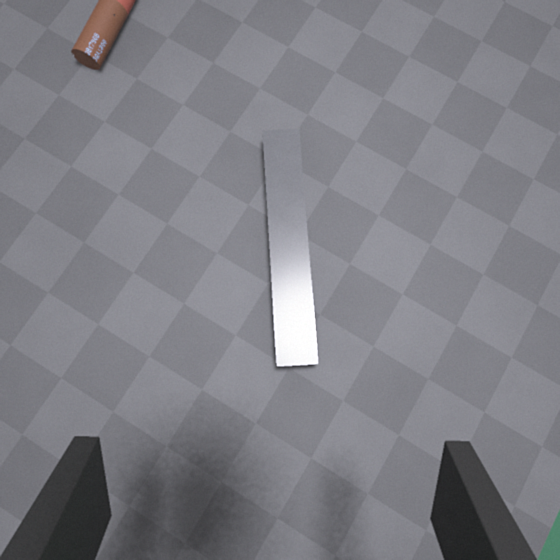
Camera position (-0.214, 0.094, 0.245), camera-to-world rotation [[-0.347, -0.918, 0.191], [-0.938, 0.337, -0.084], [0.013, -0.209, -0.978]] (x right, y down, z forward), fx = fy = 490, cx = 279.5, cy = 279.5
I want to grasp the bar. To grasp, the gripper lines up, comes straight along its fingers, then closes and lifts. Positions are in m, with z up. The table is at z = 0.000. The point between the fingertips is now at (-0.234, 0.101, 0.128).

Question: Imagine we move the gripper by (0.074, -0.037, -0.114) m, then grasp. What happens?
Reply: It's held firmly, and lifts cleanly.

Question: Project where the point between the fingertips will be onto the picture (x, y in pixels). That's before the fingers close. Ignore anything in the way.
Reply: (291, 256)

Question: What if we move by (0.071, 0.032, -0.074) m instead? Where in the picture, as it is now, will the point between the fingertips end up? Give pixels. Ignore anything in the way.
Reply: (133, 296)

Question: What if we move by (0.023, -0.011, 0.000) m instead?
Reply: (280, 364)

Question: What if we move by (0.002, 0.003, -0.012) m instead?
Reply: (260, 468)

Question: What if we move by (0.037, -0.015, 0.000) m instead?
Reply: (277, 301)
